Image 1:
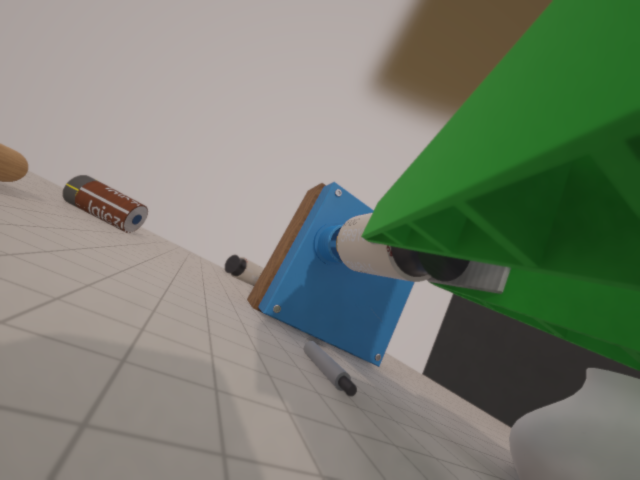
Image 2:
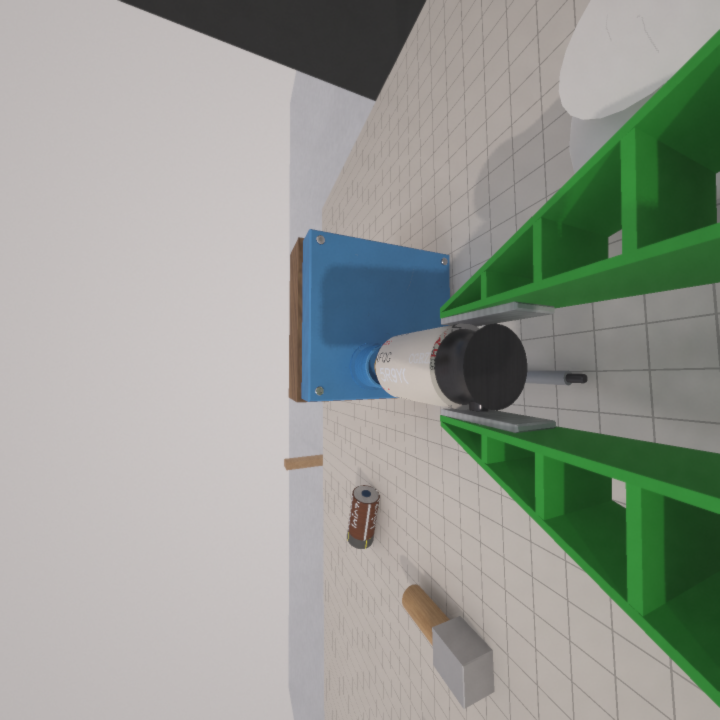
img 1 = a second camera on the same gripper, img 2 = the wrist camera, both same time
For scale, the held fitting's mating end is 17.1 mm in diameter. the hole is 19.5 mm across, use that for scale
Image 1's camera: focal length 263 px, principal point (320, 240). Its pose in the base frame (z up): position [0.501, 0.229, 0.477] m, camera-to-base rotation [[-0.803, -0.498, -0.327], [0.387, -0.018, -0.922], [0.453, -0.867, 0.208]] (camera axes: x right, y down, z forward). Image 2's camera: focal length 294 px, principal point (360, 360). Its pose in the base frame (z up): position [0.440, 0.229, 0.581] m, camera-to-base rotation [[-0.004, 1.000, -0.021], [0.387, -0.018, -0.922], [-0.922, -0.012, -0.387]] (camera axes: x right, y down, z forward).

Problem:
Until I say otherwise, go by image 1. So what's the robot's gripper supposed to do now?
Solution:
It's lined up and straight, so push it straight in.
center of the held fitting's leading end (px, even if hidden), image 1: (349, 243)
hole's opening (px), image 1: (345, 243)
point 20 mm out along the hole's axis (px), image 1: (365, 243)
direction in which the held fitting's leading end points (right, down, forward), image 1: [-0.39, 0.02, 0.92]
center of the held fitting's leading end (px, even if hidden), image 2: (389, 366)
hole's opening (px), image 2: (386, 366)
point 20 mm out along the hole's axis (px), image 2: (407, 366)
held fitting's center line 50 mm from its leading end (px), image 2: (461, 366)
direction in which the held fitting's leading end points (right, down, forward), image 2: [-0.39, 0.02, 0.92]
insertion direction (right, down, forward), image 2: [-0.39, 0.02, 0.92]
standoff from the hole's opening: 3.7 mm
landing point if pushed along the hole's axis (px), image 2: (386, 366)
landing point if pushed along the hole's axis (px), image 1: (345, 243)
